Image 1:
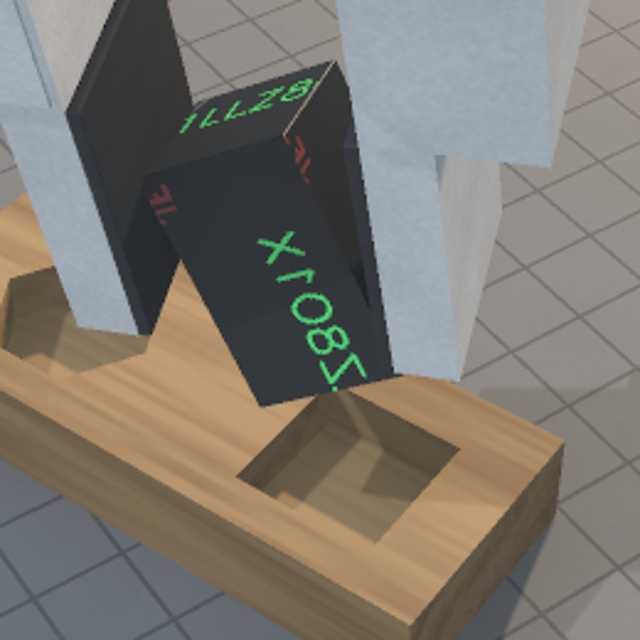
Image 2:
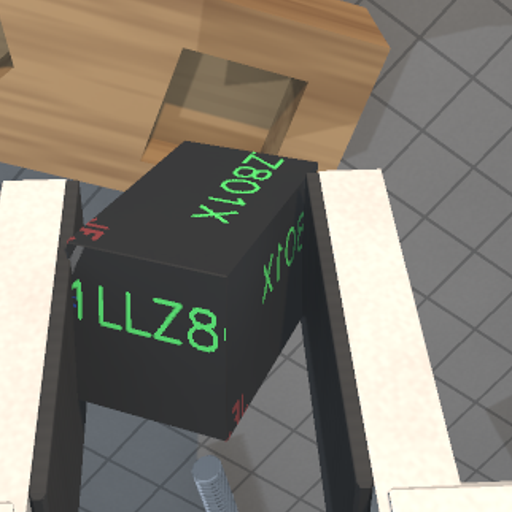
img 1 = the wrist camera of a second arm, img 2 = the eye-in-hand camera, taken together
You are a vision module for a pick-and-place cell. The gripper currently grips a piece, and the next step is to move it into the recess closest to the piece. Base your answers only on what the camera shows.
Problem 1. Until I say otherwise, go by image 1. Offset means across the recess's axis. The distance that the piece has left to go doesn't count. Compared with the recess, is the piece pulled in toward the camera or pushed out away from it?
Pulled in
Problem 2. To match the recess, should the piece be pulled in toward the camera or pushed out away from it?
Pushed out
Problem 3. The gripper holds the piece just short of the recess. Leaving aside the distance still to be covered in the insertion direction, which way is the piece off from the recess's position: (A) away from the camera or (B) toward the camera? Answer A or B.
B
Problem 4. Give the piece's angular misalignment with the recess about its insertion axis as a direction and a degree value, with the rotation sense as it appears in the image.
anticlockwise 21 deg
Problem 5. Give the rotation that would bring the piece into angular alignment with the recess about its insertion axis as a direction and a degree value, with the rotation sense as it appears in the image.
clockwise 21 deg
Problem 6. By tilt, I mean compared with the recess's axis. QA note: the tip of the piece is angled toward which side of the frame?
Right
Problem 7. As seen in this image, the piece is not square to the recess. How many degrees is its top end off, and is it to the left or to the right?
25 degrees, to the left
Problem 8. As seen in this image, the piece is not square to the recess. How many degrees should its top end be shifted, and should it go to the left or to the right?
25 degrees, to the right
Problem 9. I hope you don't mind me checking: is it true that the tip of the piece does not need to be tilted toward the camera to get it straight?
Yes
